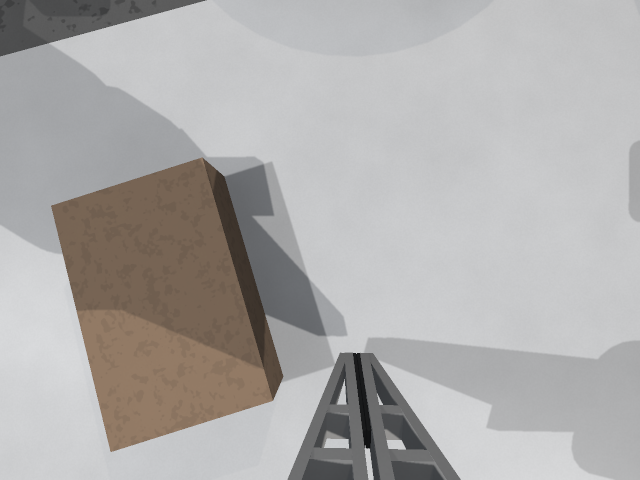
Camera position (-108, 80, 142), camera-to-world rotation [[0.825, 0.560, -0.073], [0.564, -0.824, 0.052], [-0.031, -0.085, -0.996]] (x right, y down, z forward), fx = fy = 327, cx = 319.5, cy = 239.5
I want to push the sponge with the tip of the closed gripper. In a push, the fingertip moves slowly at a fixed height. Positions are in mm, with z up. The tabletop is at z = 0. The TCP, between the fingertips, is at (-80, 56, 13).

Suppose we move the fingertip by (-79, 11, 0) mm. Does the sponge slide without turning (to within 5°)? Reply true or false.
false
